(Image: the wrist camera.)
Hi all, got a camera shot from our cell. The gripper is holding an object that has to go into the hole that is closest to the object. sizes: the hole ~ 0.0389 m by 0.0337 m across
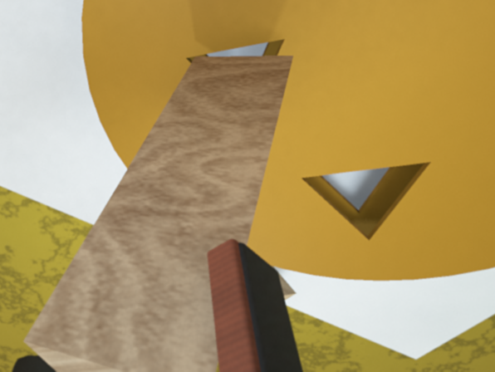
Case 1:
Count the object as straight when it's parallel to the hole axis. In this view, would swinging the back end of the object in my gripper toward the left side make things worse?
Yes

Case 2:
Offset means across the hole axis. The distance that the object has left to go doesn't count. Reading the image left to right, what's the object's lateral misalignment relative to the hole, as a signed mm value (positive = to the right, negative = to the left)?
+2 mm

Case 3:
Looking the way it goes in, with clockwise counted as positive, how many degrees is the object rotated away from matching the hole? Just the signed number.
+4

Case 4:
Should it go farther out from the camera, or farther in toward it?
Farther out from the camera, 1 mm.

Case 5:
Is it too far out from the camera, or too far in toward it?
Too far in toward the camera, 1 mm.

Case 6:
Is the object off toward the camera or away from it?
toward
